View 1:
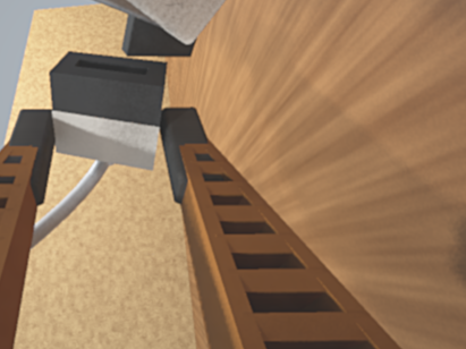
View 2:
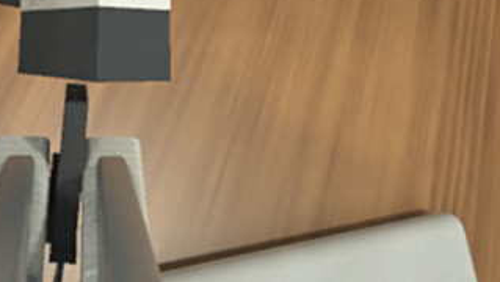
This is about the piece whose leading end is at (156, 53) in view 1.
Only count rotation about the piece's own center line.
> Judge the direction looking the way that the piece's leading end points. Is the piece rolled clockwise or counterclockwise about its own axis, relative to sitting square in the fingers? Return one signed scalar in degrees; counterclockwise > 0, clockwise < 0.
0
